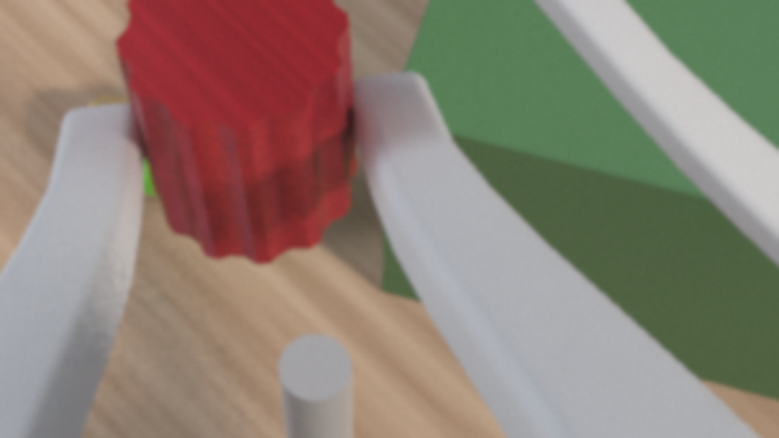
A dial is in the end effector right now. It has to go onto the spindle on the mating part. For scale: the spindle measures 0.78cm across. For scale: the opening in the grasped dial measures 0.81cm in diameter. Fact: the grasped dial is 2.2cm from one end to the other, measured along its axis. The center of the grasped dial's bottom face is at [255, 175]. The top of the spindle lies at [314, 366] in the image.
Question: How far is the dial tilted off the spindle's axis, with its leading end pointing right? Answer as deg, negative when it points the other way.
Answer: +1.6
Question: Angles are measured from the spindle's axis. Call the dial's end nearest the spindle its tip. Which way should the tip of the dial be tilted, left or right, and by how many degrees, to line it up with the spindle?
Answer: Left, 1.6 degrees
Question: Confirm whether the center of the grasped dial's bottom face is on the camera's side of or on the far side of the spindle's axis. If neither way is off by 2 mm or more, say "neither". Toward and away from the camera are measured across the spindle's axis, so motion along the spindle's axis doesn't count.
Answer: far side
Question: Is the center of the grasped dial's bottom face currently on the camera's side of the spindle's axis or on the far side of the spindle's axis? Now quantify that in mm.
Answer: far side, 6.0 mm
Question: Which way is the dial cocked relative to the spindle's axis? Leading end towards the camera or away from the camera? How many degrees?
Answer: towards, 0.3°
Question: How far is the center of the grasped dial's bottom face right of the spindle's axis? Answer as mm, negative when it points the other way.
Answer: -4.3
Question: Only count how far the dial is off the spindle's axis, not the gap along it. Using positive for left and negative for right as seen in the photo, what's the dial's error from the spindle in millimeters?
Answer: +4.3 mm
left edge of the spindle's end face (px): [278, 370]
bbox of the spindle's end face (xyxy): [278, 333, 351, 400]
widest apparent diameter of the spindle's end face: 73 px
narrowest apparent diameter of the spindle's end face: 66 px
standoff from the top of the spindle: 29.7 mm
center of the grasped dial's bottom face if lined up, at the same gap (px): [306, 227]
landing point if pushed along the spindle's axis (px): [271, 320]
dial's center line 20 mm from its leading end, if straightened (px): [241, 45]
